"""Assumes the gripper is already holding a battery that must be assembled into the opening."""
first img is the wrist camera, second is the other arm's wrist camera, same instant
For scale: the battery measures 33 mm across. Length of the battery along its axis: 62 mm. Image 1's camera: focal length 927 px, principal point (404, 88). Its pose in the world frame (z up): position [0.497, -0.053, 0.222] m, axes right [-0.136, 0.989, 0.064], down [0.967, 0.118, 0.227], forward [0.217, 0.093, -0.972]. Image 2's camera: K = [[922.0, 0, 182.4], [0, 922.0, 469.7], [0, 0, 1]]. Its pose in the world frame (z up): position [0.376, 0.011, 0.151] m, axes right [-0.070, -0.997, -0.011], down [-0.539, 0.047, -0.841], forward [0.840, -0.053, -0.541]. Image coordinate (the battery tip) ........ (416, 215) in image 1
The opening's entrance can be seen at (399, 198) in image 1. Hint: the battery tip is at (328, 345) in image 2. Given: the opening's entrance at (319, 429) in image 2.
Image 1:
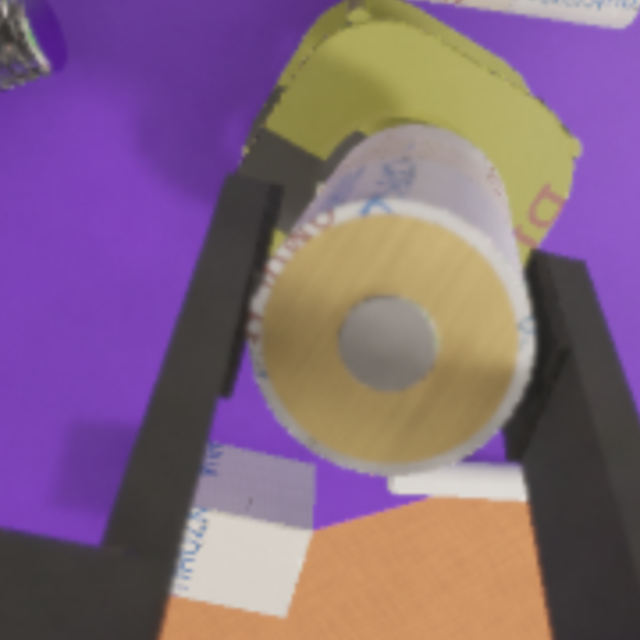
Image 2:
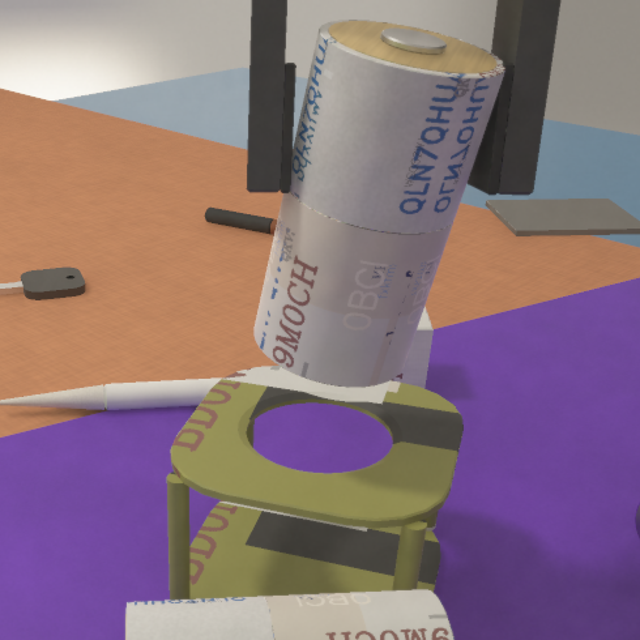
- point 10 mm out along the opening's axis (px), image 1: (402, 216)
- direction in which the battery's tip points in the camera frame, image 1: [0.06, -0.10, 0.99]
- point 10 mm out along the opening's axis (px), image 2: (322, 391)
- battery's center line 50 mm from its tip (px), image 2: (394, 109)
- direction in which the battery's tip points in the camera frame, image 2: [-0.14, 0.77, 0.62]
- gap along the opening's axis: 24.4 mm
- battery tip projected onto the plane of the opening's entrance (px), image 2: (320, 442)
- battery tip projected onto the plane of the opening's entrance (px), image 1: (407, 172)

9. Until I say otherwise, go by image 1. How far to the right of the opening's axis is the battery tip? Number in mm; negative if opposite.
2.6

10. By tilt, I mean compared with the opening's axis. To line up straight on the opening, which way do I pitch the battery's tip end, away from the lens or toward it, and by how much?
Toward the lens, 9°

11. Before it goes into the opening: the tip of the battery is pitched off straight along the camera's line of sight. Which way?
Away from the lens

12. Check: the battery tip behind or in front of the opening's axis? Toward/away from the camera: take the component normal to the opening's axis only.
in front

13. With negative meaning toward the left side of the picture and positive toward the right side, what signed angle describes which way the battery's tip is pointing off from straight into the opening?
+6°

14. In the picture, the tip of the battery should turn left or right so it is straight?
left
